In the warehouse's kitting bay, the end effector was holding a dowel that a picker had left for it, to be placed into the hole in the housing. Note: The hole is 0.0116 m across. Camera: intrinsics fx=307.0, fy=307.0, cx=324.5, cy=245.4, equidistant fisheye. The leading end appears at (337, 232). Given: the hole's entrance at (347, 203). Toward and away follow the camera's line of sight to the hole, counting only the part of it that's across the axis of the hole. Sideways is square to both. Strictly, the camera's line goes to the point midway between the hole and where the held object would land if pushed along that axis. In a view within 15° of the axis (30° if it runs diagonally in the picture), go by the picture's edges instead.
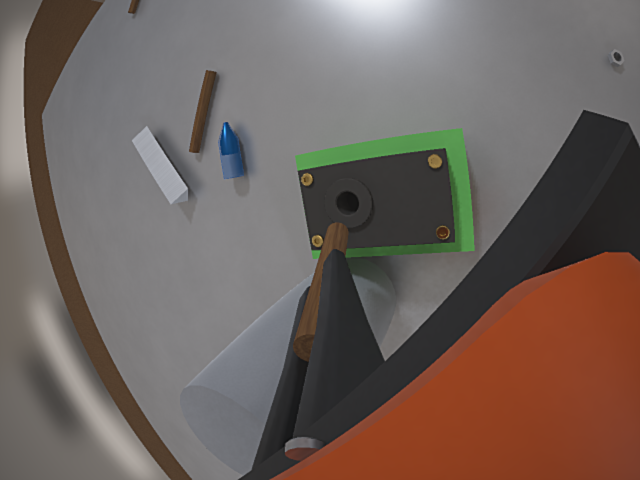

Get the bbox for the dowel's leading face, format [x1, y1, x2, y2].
[326, 222, 348, 242]

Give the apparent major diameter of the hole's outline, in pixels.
24 px

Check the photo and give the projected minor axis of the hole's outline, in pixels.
22 px

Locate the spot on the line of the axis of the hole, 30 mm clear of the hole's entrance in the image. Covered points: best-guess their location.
(322, 214)

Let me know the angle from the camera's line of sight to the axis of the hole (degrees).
21°

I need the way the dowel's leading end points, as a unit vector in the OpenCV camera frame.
[0.12, -0.43, 0.90]

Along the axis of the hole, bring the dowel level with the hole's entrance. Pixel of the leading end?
(350, 224)

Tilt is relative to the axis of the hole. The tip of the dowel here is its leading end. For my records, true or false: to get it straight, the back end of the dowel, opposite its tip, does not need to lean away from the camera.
False

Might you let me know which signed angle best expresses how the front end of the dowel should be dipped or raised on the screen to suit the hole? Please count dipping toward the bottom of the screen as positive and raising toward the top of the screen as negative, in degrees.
+16°
